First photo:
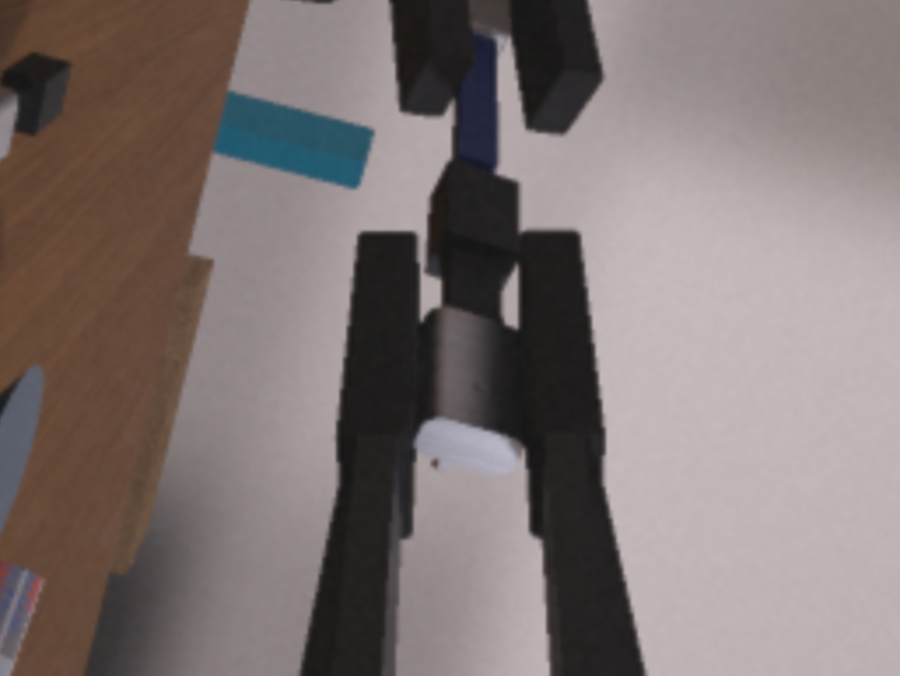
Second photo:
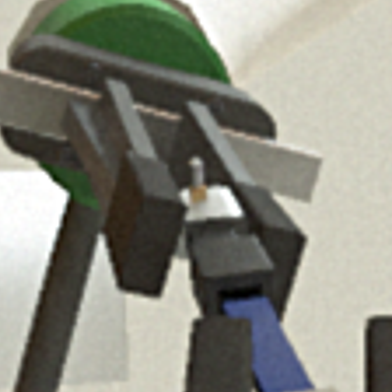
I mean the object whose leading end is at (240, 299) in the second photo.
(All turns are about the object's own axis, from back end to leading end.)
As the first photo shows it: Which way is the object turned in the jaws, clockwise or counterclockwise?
clockwise
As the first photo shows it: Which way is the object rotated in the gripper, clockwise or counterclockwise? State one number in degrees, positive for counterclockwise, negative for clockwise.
-22
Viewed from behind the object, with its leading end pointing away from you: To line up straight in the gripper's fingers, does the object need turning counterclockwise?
yes
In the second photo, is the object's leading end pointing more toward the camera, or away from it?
toward
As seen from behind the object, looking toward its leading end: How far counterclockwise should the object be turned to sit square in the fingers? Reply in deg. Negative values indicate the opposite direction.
22
